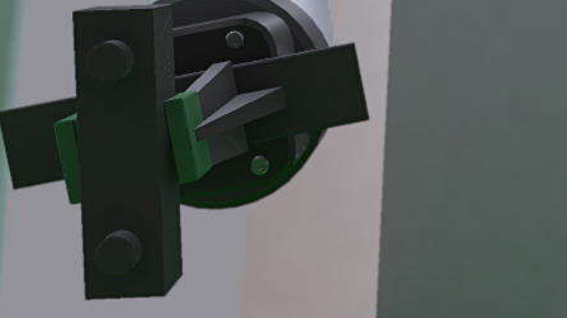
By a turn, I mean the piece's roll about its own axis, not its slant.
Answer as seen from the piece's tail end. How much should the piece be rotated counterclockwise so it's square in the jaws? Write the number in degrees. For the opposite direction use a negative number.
-9

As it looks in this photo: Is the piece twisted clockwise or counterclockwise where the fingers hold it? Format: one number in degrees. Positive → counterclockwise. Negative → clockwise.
-9
